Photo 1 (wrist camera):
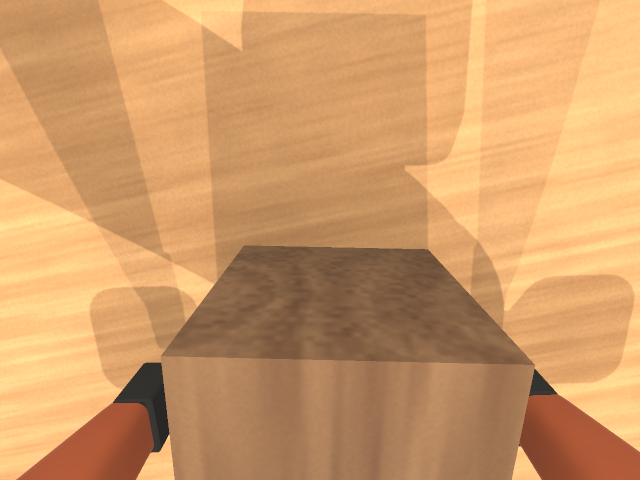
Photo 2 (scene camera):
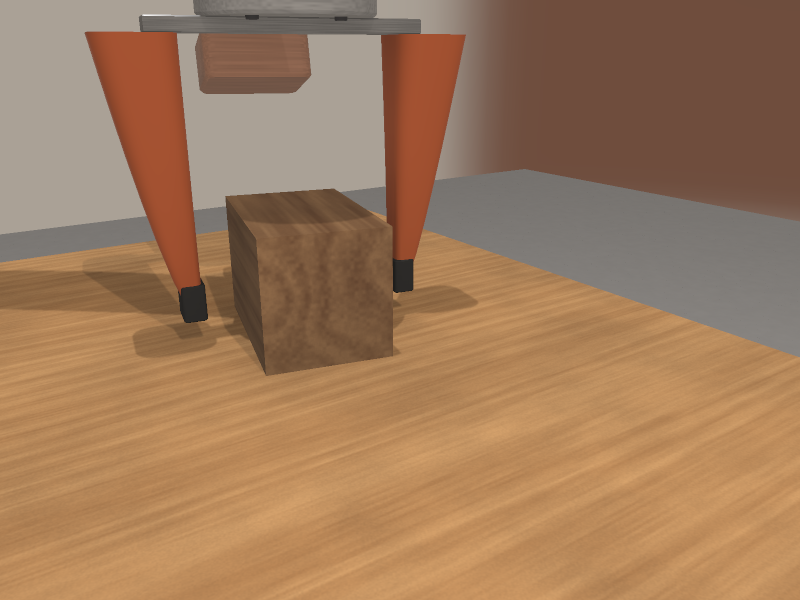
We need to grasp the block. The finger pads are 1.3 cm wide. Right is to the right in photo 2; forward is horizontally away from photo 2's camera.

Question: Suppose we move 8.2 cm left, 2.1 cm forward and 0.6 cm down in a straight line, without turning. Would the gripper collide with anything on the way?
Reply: Yes
